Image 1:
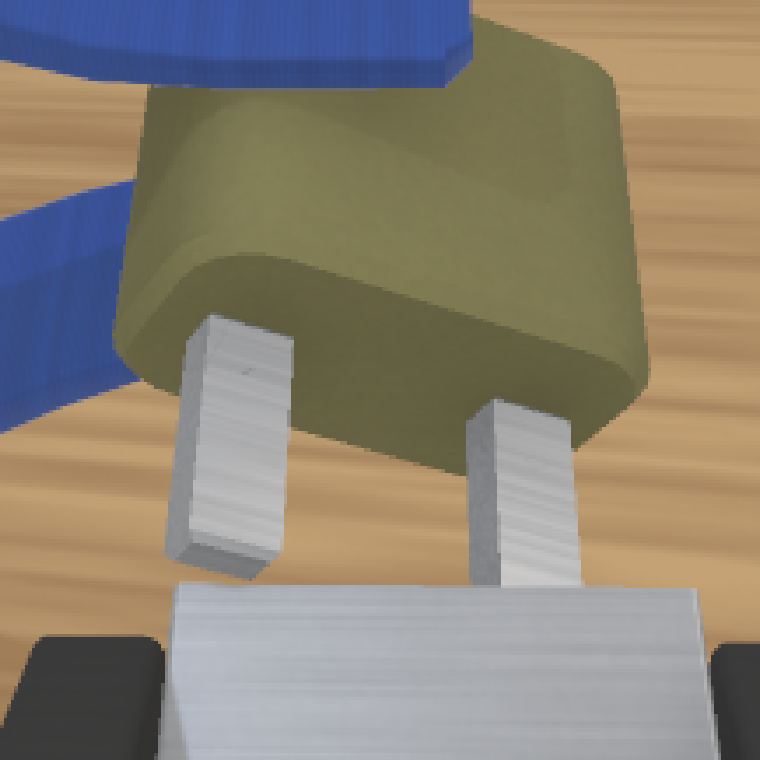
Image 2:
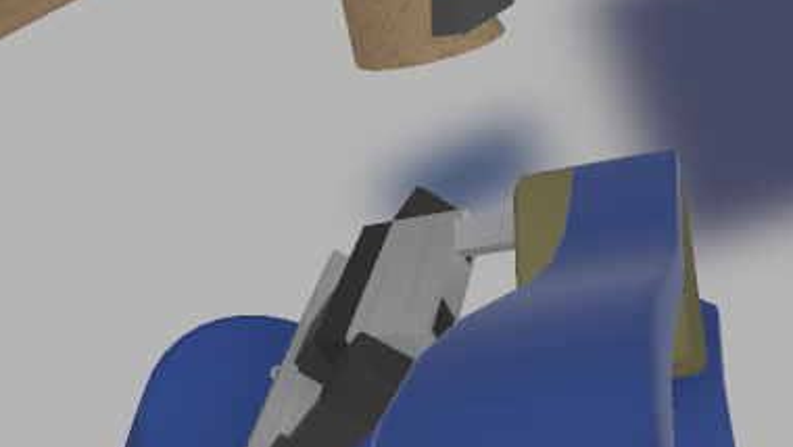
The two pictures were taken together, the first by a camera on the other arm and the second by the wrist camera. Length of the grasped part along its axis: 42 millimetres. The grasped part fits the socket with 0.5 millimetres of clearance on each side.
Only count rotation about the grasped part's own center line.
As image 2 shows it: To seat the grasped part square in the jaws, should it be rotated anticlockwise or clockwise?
clockwise
